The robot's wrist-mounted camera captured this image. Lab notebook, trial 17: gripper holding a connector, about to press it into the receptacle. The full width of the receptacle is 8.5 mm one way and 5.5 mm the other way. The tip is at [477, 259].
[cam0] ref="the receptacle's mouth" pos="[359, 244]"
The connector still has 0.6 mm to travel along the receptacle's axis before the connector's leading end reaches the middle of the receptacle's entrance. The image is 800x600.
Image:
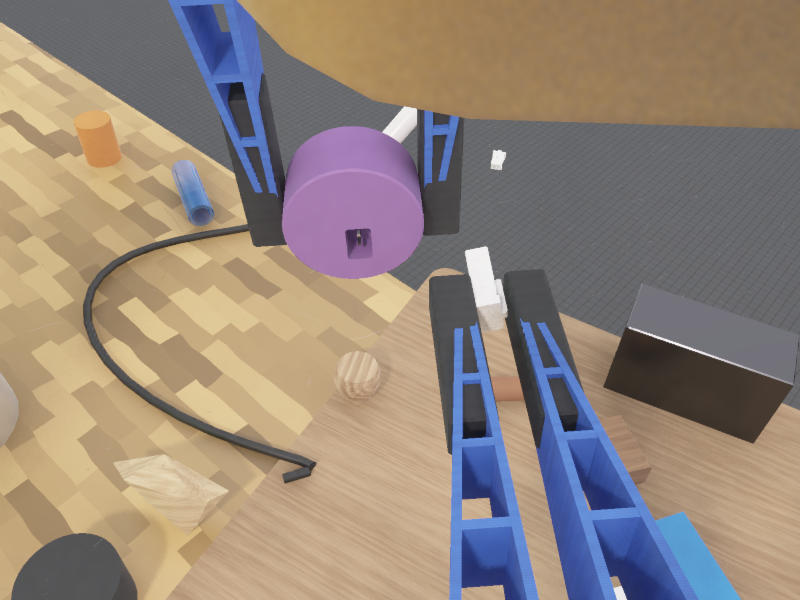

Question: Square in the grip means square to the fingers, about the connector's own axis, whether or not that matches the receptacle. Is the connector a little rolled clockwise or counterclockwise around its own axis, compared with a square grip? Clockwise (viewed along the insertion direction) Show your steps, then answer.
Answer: Across its tip, its midline runs from [466, 261] to [488, 256]
Square in the fingers, that would run from [466, 260] to [488, 258]
So it's rolled about 10° counterclockwise
So: counterclockwise
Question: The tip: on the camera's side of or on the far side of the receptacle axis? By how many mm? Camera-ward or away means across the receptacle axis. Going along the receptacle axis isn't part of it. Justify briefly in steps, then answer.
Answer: Tip at [477, 259], receptacle at [359, 244]
Gap along the axis ≈ 0.6 mm
Pushed straight in, it lands at [477, 257]
Its miss has a component of 27.5 px away from the camera
Scale that way ≈ 3.4 px/mm
Offset = 27.5 / 3.4 = 8.1 mm
So: 8.1 mm to the far side
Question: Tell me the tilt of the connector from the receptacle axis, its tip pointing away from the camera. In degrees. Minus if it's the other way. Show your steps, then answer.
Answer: Tip at [477, 259]
10 mm back along its center line: [484, 294]
If it were straight, that would be at [484, 290]
The difference has a component of 4.1 px away from the camera
At about 3.28 px/mm, that's 4.1 / 3.28 = 1.2 mm
Its back end leans asin(1.2 / 10) = 7° that way, so its tip points towards the camera
So: -7
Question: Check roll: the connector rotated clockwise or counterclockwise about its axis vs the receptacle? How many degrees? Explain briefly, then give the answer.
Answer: Across its tip, its midline runs from [466, 261] to [488, 256]
Matched to the receptacle, that would run from [466, 259] to [488, 258]
So it's rolled about 10° counterclockwise
So: 10 deg counterclockwise
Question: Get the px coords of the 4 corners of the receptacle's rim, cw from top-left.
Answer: [344, 229], [370, 228], [373, 257], [348, 259]
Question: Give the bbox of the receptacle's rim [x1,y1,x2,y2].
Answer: [344, 228, 373, 259]
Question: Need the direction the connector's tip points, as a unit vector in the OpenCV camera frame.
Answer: [-0.08, -0.79, 0.61]
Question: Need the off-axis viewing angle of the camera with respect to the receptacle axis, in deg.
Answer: 41
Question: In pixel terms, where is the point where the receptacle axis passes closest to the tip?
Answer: [359, 246]
